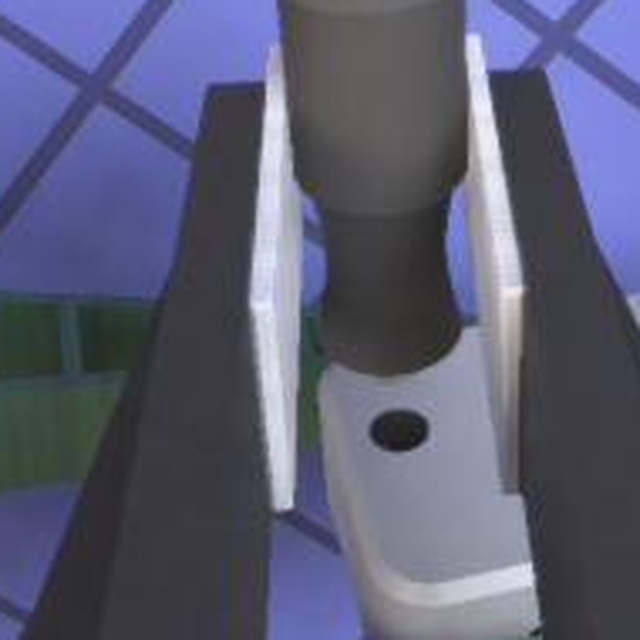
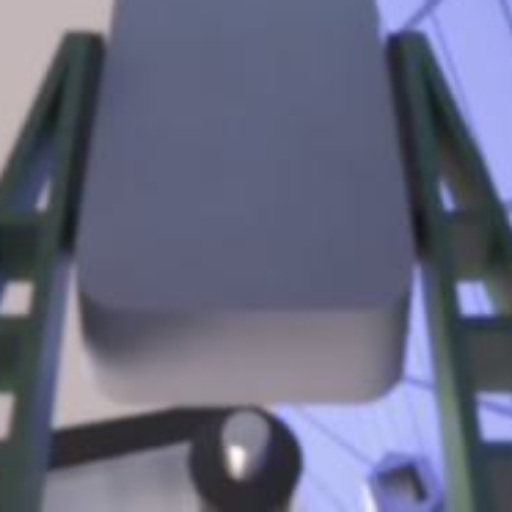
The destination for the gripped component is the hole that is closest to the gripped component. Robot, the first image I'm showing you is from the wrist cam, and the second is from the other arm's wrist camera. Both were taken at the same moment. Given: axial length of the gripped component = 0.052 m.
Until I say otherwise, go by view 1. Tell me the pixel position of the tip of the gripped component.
(392, 367)
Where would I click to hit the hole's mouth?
(399, 430)
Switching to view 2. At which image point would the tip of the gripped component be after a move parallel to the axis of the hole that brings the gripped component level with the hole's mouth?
(246, 366)
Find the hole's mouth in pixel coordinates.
(274, 358)
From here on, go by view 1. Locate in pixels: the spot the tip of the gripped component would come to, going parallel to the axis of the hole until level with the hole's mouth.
(396, 454)
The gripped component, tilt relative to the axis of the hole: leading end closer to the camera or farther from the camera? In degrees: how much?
Farther, 0.4 degrees
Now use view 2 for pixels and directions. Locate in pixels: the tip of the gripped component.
(246, 431)
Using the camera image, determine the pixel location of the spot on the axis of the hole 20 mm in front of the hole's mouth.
(272, 469)
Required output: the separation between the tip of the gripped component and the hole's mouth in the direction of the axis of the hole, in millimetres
11 mm
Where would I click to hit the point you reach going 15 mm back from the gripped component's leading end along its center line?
(245, 510)
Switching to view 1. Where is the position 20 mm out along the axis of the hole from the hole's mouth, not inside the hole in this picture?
(392, 270)
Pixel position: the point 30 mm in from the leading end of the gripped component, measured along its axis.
(377, 93)
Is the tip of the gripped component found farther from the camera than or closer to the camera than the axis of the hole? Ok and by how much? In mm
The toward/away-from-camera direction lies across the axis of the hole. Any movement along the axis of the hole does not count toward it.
Closer, 3 mm
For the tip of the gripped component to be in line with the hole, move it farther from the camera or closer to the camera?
Farther
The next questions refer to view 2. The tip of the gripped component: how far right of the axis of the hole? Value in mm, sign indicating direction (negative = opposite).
-3
